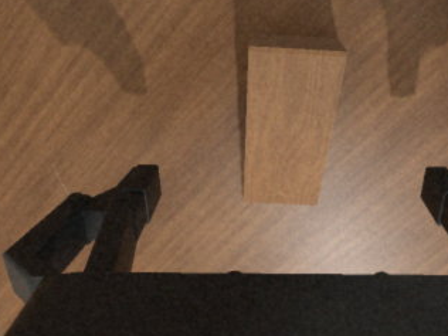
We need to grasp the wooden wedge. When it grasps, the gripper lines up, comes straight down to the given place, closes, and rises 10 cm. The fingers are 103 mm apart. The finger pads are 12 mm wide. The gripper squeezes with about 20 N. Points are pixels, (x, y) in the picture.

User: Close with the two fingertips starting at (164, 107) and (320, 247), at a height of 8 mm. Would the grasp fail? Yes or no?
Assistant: Yes
